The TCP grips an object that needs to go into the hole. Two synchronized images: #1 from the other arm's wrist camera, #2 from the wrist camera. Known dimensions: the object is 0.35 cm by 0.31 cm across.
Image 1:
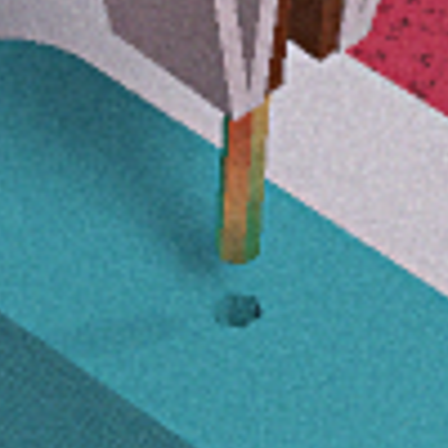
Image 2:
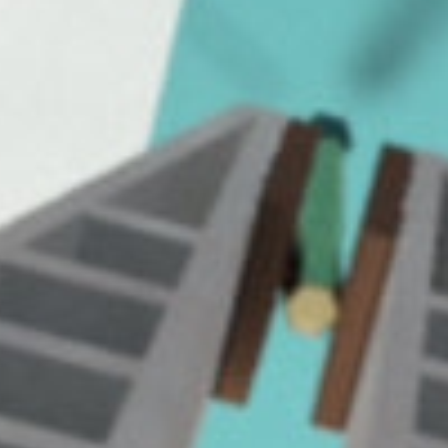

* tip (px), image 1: [237, 253]
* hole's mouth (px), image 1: [236, 310]
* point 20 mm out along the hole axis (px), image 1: [236, 113]
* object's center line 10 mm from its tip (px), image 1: [243, 150]
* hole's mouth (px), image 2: [326, 139]
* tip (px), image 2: [321, 158]
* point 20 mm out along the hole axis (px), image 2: [300, 215]
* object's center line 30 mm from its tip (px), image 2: [311, 304]
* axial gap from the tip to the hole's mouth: 5.8 mm
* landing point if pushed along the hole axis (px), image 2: [328, 138]
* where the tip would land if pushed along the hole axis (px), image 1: [236, 308]
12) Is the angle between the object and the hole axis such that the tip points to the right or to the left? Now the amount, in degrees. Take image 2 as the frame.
left, 4°
